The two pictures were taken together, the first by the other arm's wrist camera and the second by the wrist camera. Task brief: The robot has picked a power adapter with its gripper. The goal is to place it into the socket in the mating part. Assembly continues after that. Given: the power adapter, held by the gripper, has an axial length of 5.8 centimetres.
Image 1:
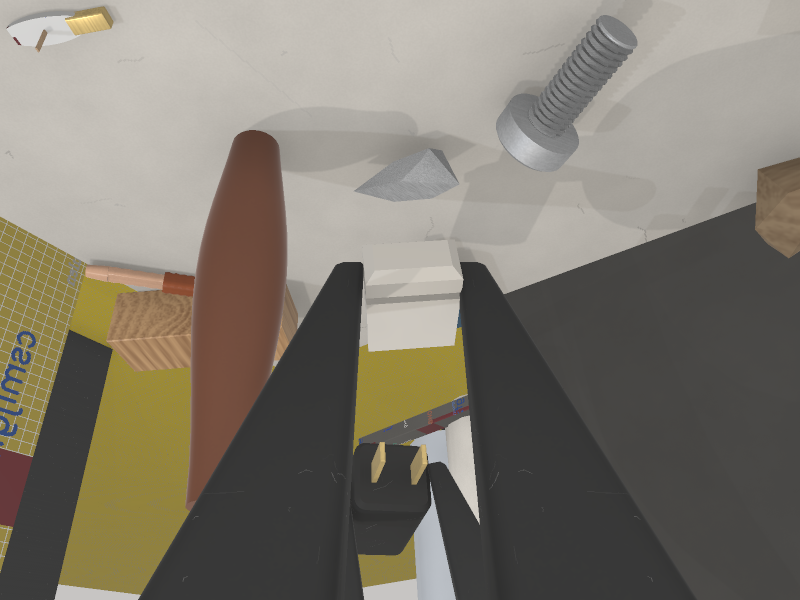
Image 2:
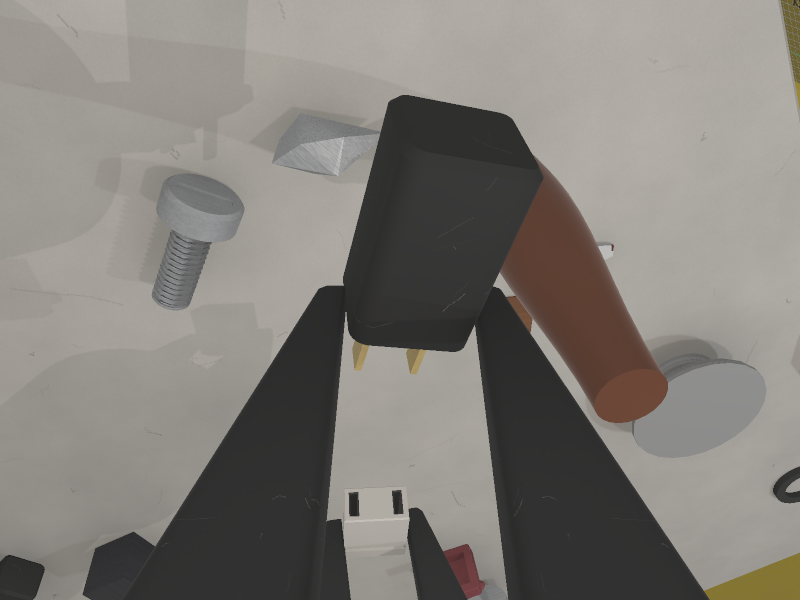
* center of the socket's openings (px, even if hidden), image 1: (408, 329)
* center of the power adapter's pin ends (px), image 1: (403, 452)
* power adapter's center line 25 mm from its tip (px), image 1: (387, 487)
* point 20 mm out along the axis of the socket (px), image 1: (406, 378)
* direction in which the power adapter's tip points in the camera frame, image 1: [0.21, -0.64, -0.74]
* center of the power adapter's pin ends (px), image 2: (383, 362)
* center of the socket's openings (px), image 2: (375, 503)
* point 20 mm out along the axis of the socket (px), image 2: (378, 464)
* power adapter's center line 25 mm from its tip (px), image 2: (413, 279)
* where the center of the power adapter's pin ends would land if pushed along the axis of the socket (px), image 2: (375, 502)
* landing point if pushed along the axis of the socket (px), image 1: (408, 329)

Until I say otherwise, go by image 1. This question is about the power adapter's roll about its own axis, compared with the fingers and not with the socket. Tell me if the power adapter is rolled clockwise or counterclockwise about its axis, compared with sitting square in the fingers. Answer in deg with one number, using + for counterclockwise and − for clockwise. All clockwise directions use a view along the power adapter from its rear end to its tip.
8

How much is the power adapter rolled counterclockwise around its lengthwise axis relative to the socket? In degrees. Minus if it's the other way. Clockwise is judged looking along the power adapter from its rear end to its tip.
3

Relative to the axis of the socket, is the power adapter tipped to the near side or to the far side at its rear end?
near side
